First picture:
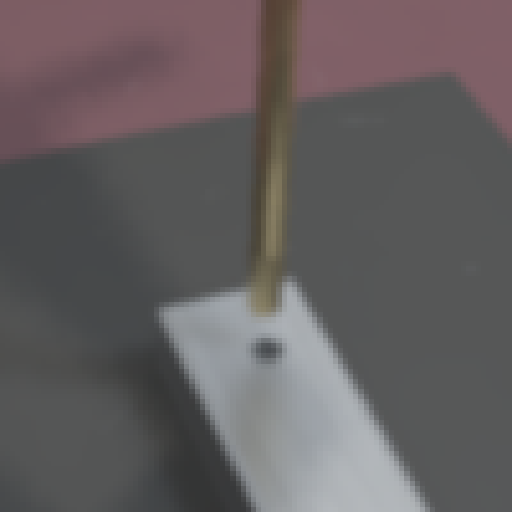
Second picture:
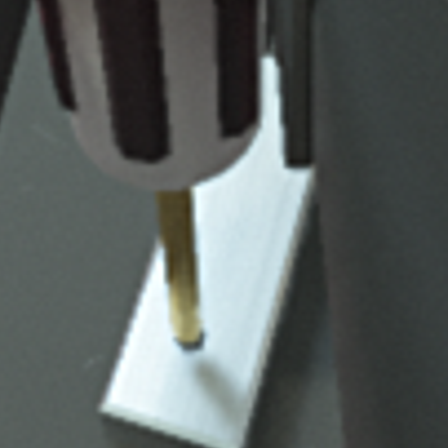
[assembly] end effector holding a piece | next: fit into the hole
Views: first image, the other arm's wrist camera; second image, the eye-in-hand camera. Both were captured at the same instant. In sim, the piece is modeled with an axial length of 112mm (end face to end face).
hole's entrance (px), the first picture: [266, 349]
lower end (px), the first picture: [263, 308]
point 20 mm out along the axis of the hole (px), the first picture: [274, 225]
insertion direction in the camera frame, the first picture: [-0.01, 0.71, 0.71]
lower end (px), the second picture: [186, 328]
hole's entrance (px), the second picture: [190, 337]
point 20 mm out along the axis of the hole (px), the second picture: [184, 272]
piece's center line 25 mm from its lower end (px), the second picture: [179, 240]
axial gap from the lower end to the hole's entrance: 6.0 mm
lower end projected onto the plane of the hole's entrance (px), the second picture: [188, 346]
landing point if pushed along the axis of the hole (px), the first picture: [261, 343]

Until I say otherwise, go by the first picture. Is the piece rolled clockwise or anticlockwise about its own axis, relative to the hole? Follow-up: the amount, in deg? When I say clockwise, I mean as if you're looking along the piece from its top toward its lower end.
Can't tell exactly from this view: somewhere between 16° clockwise and 16° anticlockwise. A closer look or another angle would help.

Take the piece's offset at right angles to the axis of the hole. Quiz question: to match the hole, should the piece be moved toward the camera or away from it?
Toward it

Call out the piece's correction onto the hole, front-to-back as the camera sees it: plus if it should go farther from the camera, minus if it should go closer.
-1.0 mm

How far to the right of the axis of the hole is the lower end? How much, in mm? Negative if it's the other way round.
-0.6
